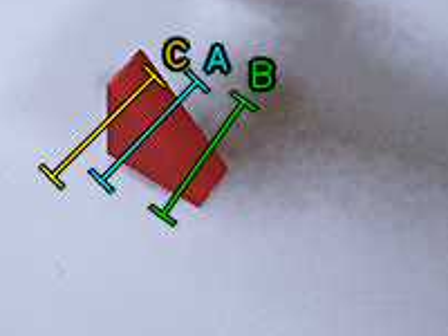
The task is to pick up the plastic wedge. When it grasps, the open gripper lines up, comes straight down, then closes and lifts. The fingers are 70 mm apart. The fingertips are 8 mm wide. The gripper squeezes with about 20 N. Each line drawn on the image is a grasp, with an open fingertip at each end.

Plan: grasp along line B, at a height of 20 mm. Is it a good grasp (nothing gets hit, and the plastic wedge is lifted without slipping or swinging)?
No.
